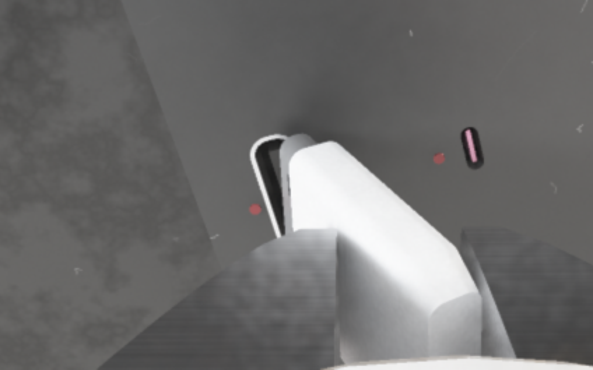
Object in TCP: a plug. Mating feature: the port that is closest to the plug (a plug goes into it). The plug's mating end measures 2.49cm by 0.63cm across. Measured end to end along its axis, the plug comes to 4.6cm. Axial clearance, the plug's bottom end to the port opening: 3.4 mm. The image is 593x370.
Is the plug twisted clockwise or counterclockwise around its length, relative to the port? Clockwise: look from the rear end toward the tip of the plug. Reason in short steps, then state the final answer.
Across its tip, its midline runs from (282, 204) to (315, 194)
Matched to the port, that would run from (283, 208) to (315, 191)
So it's rolled about 13° clockwise
So: clockwise
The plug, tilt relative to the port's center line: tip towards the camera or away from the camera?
away
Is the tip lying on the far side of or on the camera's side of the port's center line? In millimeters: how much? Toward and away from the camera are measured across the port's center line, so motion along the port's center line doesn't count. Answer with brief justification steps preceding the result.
Tip at (299, 199), port at (288, 199)
Gap along the axis ≈ 3.4 mm
Pushed straight in, it lands at (298, 187)
Its miss has a component of 10.2 px towards the camera
Scale that way ≈ 4.75 px/mm
Offset = 10.2 / 4.75 = 2.1 mm
So: camera's side, 2.1 mm
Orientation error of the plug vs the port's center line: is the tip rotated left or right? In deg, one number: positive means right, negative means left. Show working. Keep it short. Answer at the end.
Tip at (299, 199)
30 mm back along its center line: (387, 300)
If it were straight, that would be at (311, 334)
The difference has a component of 78.8 px right
At about 7.23 px/mm, that's 78.8 / 7.23 = 10.9 mm
Its rear end leans asin(10.9 / 30) = 21° that way, so its tip points left
So: -21
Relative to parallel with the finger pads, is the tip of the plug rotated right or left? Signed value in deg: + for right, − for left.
-27
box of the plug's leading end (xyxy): [279, 133, 318, 263]
